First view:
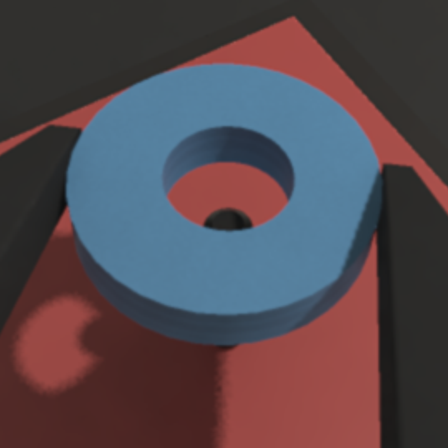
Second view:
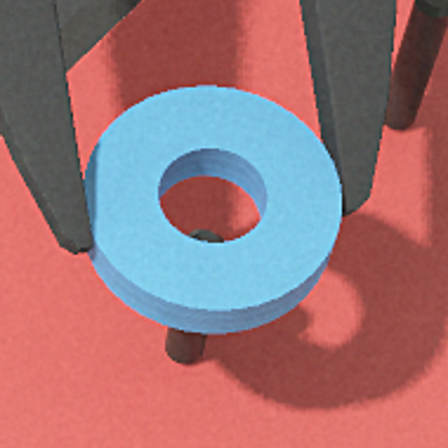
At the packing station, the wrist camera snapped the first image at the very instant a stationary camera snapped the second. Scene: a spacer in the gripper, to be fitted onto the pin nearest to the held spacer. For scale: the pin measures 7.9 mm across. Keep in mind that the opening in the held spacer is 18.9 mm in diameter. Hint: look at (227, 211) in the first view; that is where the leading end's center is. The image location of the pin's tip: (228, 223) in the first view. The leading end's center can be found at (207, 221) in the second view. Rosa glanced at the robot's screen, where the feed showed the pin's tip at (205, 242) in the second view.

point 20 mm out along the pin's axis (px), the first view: (228, 147)
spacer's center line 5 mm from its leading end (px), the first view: (228, 192)
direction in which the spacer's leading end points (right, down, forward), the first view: [-0.16, 0.62, 0.77]
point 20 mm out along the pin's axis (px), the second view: (218, 177)
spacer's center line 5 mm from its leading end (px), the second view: (210, 206)
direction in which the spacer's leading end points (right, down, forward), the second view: [-0.04, 0.39, 0.92]
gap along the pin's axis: 5.1 mm
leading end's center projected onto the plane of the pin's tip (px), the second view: (204, 237)
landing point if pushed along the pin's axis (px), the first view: (227, 229)
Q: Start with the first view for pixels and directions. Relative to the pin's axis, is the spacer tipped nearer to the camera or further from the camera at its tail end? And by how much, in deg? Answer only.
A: further, 2°
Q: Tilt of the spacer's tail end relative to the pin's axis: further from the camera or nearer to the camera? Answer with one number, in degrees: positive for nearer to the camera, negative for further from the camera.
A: -2
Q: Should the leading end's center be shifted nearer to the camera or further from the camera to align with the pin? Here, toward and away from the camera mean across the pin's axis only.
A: further
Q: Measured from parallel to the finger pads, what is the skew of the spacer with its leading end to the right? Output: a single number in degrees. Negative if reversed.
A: -1
